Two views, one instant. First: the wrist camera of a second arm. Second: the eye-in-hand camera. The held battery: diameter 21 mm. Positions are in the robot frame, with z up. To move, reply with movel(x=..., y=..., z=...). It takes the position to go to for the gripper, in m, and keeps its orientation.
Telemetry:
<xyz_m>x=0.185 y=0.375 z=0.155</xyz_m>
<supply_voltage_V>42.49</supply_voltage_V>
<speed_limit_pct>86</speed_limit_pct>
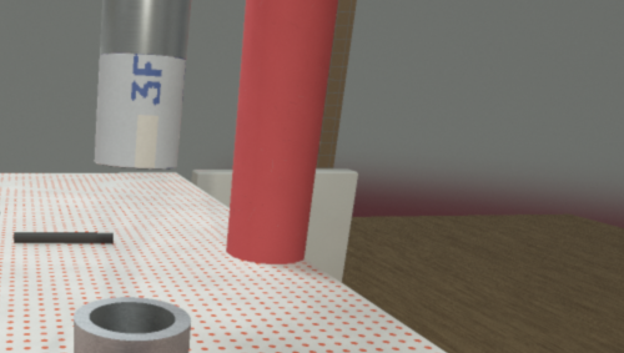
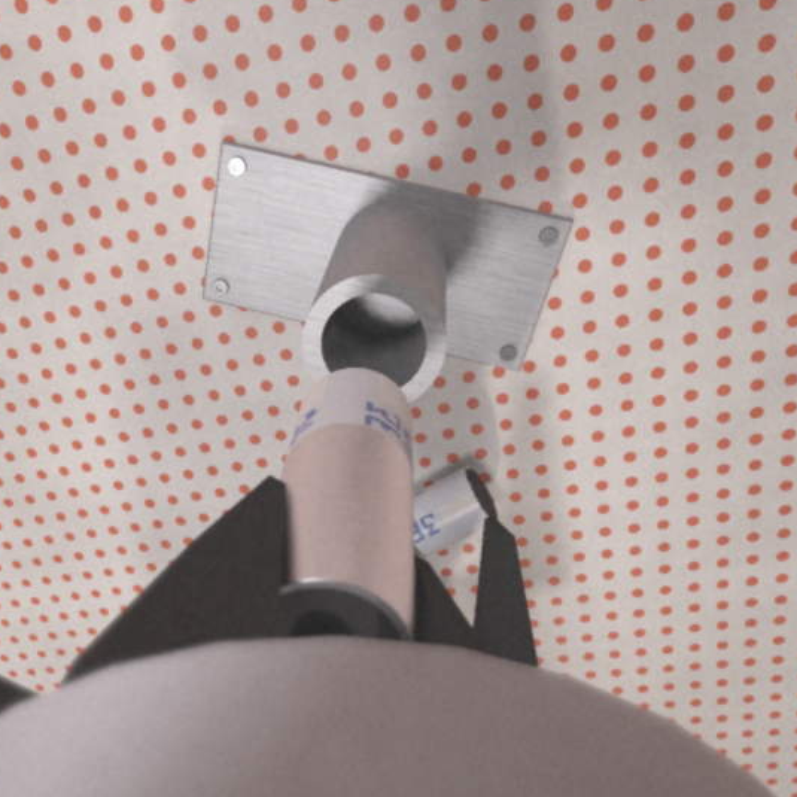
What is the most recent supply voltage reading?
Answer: 42.49 V
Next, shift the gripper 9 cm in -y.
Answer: movel(x=0.185, y=0.285, z=0.155)
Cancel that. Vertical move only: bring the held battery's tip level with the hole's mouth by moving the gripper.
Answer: movel(x=0.185, y=0.375, z=0.114)
